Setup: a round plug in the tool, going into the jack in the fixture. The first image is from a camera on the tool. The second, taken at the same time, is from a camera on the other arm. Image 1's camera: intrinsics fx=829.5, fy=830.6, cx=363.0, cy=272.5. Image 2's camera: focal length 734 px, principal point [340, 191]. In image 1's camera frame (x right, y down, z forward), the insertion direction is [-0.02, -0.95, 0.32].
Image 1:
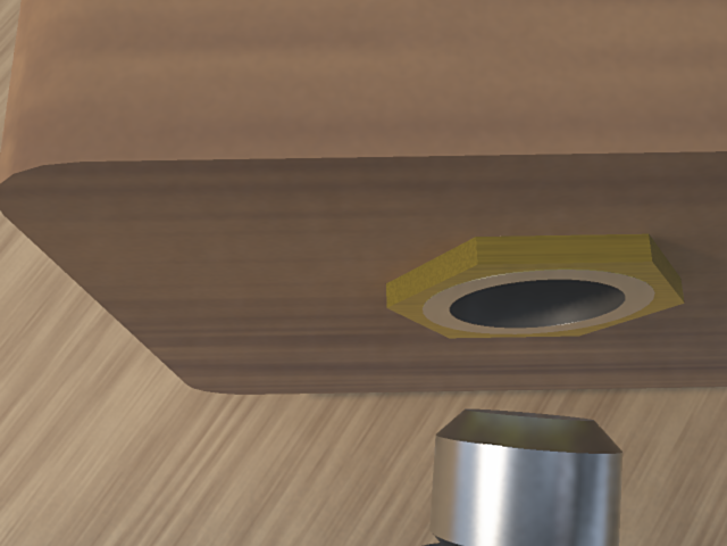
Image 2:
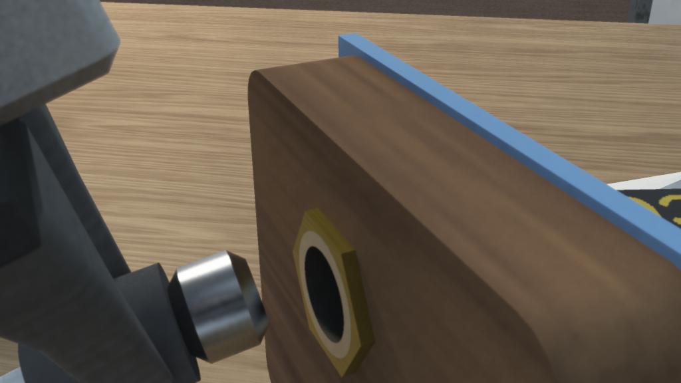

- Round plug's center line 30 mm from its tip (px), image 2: [86, 356]
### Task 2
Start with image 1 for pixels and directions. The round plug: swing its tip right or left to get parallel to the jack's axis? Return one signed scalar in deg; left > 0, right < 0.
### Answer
8
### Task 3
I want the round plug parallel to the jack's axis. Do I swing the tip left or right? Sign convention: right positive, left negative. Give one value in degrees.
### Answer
-8
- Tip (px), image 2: [257, 291]
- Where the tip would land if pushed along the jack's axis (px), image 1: [519, 298]
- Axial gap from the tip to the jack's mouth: 11.6 mm
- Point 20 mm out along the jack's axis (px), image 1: [552, 507]
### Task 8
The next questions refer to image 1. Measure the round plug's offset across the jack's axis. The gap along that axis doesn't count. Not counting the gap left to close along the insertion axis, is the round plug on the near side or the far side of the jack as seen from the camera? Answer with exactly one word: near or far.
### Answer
near
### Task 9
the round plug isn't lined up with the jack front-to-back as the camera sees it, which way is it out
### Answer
forward, toward the camera
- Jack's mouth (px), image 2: [323, 294]
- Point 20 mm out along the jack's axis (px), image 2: [215, 324]
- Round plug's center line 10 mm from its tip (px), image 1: [522, 522]
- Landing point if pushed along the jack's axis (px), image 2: [318, 275]
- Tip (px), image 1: [528, 414]
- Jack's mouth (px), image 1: [535, 305]
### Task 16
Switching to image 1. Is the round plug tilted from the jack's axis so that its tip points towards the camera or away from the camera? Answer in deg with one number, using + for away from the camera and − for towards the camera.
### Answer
-10
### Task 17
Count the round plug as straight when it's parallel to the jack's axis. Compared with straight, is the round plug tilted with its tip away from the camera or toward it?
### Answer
It's tilted with its tip toward the camera.
